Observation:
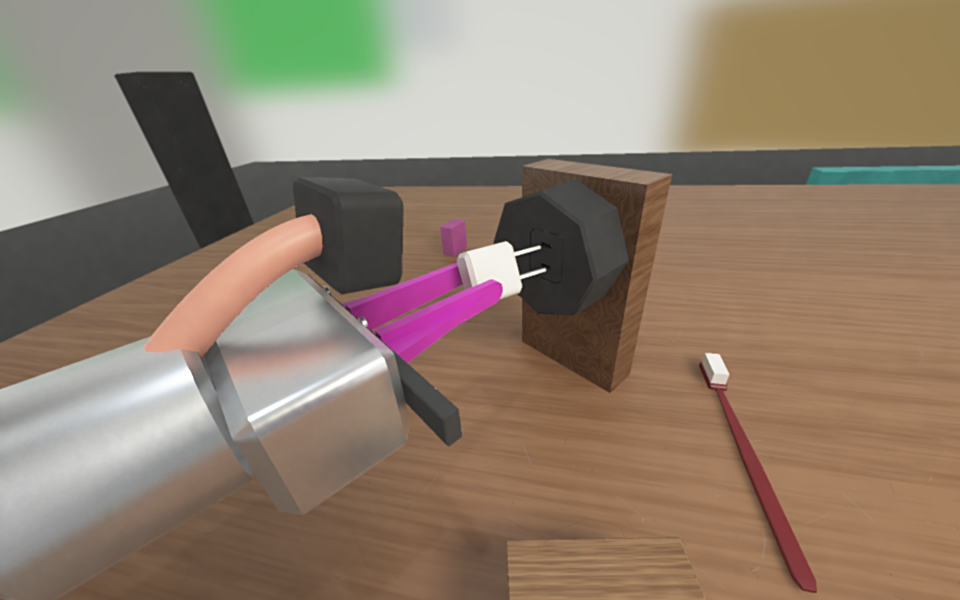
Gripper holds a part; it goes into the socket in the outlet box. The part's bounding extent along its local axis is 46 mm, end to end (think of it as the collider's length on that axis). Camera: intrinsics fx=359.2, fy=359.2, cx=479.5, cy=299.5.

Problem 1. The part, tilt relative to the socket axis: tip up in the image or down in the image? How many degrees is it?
8° down
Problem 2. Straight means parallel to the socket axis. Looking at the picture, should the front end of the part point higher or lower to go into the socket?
higher
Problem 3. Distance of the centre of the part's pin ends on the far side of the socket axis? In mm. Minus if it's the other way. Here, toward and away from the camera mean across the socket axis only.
0.1
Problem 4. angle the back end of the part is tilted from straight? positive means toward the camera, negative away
-11°
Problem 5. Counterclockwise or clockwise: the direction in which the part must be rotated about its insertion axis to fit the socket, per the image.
clockwise
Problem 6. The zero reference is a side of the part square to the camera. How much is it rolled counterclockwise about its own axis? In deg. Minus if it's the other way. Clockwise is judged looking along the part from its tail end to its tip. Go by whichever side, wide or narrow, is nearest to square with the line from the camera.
-5
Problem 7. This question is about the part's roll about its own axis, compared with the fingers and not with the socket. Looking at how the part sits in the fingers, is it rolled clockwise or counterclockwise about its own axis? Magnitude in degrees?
25° counterclockwise
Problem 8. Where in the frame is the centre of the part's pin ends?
(540, 258)
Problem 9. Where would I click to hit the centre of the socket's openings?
(545, 256)
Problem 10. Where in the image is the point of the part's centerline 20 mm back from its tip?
(509, 267)
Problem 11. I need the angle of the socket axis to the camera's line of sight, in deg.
45
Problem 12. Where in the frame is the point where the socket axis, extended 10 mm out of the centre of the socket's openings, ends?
(533, 262)
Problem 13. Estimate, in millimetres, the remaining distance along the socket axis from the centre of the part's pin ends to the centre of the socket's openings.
4.3 mm
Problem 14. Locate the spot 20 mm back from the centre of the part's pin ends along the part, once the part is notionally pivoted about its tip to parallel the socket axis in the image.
(515, 270)
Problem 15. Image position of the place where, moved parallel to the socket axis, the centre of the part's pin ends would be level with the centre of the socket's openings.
(545, 256)
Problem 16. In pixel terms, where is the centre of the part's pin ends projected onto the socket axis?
(540, 258)
